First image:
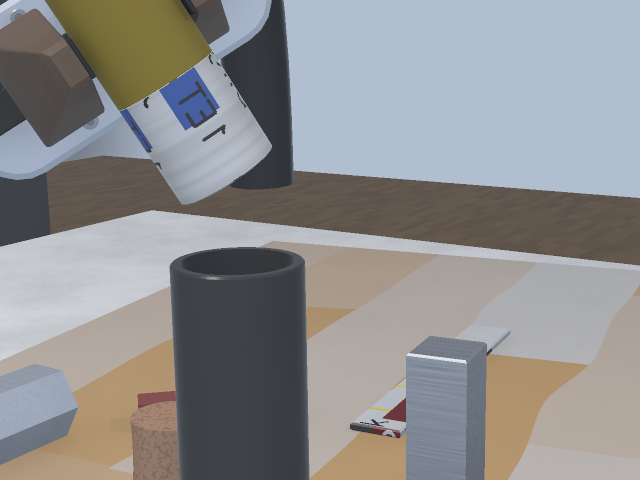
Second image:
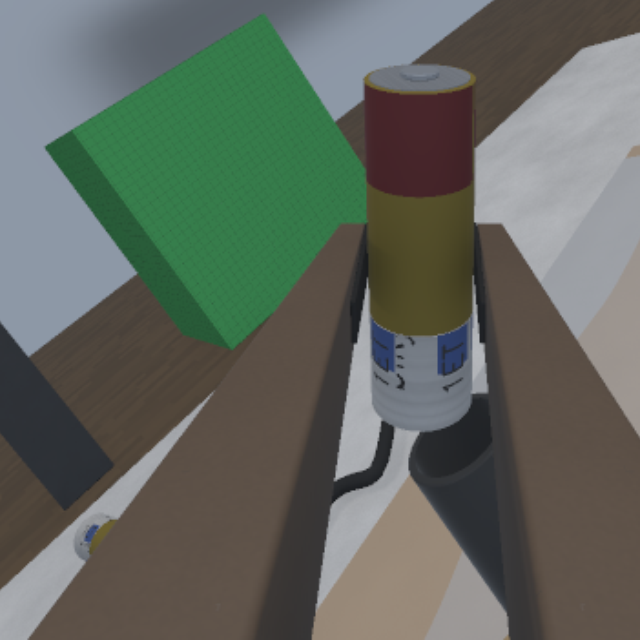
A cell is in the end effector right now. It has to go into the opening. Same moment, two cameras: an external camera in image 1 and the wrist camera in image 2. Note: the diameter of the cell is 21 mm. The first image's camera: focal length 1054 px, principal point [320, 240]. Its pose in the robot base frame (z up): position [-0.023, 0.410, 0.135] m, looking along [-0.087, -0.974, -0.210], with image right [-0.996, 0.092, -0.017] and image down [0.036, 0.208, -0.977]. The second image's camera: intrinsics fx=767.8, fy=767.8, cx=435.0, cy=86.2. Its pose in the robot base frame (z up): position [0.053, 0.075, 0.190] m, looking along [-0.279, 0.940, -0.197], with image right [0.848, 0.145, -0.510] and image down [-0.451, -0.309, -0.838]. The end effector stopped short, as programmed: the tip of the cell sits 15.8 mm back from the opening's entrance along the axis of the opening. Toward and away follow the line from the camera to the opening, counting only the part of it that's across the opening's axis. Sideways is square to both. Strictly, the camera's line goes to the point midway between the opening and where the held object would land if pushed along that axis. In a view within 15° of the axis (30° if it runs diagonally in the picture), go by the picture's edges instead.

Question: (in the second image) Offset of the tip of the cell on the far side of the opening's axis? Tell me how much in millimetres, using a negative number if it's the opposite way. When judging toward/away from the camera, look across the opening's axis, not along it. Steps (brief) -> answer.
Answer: The second image: leading end at [421, 398], opening at [457, 435]
The first image: leading end at [227, 175], opening at [237, 261]
Let g be the gap along the axis, d the offset away from the second image's camera, and s the offset to the right in the second image
s ≈ -1.8 mm
In the second image it looks 10.2 mm out along the axis: 0.84 g + 0.54 d = 10.2
In the first image it looks 16.8 mm out along the axis: 0.97 g - 0.2 d - 0.12 s = 16.8
Solving: g = 15.9 mm, d = -5.8 mm
=> -5.8
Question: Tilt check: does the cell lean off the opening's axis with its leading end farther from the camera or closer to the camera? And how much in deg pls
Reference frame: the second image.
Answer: farther, 14°
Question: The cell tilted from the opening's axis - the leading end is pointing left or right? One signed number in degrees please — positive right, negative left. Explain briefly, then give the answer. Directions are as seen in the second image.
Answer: Leading end at [421, 398]
50 mm back along its center line: [420, 176]
If it were straight, that would be at [291, 206]
The difference has a component of 119.8 px right
At about 5.18 px/mm, that's 119.8 / 5.18 = 23.1 mm
Its top leans asin(23.1 / 50) = 28° that way, so its leading end points left
=> -28
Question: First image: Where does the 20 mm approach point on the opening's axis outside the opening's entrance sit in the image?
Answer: [234, 158]
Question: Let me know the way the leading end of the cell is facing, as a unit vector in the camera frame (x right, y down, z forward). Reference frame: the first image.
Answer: [0.52, 0.81, 0.27]
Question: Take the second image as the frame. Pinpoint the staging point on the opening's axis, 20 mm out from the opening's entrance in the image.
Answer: [411, 366]
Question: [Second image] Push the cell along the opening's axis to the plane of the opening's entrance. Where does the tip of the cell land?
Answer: [459, 454]
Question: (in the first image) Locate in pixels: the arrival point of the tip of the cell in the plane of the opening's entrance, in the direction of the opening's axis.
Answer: [230, 254]
